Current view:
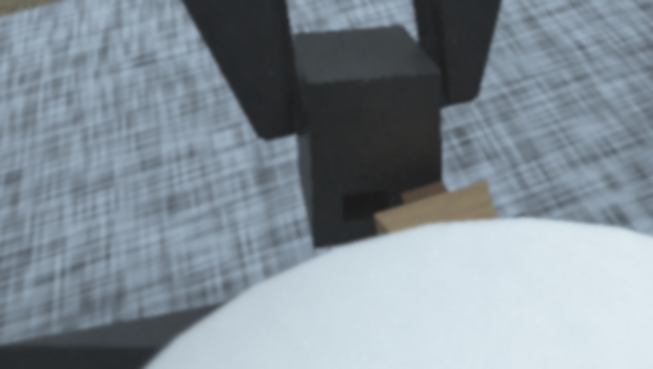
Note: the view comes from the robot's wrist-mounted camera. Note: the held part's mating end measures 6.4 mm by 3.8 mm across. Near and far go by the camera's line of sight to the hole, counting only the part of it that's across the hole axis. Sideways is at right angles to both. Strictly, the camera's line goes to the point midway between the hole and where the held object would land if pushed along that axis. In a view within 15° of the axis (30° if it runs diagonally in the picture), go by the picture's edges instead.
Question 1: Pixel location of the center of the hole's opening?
(365, 205)
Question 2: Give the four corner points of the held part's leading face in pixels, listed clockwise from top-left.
(400, 193), (442, 180), (446, 203), (405, 216)
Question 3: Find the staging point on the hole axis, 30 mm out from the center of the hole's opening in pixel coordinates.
(397, 297)
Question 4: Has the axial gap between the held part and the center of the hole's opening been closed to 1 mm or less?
yes
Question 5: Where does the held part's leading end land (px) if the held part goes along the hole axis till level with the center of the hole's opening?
(423, 196)
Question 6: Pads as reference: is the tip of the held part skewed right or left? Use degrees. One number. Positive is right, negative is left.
-20
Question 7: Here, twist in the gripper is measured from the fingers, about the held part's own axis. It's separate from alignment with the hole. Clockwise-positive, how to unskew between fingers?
+10°
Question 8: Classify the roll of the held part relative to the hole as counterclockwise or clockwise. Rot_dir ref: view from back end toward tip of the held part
counterclockwise
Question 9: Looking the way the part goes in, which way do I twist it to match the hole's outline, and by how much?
Clockwise, 10°
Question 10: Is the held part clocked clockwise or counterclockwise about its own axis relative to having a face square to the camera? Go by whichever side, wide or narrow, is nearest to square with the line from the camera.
clockwise
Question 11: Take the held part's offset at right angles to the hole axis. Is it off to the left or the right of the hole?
right
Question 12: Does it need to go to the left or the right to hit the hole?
left
